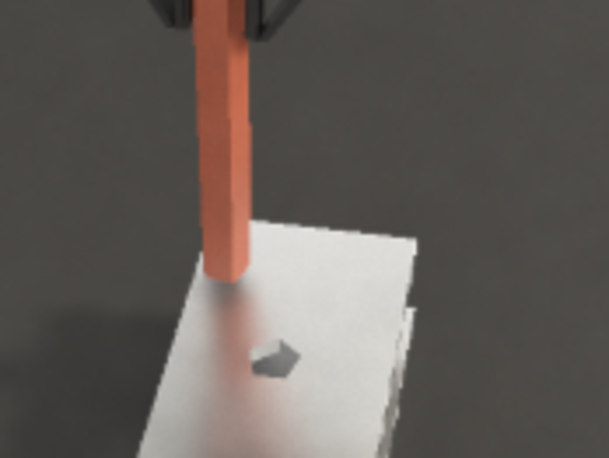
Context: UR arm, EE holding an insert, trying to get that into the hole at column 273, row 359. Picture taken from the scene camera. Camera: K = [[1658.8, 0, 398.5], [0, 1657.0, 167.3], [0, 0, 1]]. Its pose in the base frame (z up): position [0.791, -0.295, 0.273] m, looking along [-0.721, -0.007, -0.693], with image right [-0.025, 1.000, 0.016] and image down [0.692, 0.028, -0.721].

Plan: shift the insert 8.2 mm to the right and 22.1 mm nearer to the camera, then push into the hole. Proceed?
Not yet. Tilt the insert's top 2° to the left, pivoting on its tip. Twist it 4° anticlockwise, as seen from its top. Then make that move, and slide it straight in.
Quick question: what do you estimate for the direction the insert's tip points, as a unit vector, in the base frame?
[0.04, -0.03, -1.00]
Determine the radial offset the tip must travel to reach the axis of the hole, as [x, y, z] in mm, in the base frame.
[20.7, 11.3, 0.0]
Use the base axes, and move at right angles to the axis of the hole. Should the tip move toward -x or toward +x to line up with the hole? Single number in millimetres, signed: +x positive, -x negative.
20.7
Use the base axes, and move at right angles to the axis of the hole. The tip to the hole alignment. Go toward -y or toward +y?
+y
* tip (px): [224, 265]
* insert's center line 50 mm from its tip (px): [219, 69]
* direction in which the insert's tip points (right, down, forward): [-0.05, 0.75, 0.66]
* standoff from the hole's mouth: 3.7 mm
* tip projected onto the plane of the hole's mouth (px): [226, 278]
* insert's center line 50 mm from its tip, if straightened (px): [209, 75]
